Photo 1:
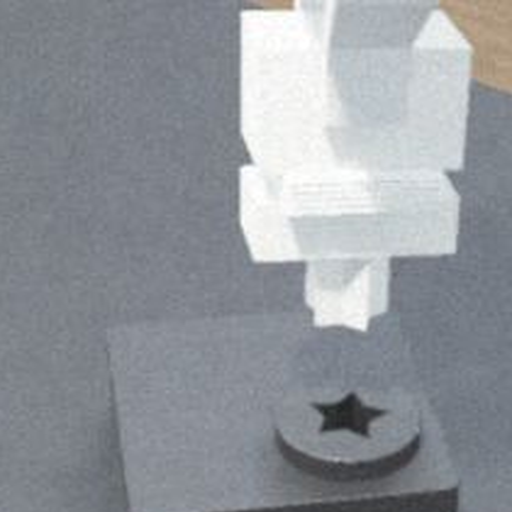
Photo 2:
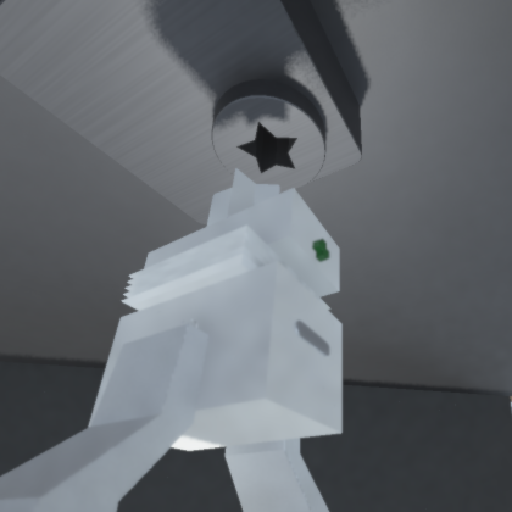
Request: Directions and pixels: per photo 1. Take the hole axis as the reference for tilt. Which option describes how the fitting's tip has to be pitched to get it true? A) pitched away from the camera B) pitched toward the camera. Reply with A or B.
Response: A
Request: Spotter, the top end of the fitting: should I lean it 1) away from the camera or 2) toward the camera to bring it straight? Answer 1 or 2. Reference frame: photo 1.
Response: 2
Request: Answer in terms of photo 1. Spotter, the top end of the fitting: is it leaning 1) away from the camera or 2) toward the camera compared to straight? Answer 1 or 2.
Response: 1
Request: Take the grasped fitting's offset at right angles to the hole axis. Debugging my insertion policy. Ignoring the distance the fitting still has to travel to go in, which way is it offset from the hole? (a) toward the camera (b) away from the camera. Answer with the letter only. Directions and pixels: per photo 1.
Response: b
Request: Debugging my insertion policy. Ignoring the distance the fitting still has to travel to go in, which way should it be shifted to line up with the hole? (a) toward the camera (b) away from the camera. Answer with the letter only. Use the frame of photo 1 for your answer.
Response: a
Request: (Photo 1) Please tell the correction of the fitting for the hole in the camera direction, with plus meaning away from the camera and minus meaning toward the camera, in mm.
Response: -8.7 mm
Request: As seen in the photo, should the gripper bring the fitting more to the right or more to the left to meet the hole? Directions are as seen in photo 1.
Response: It should bring it more to the right.
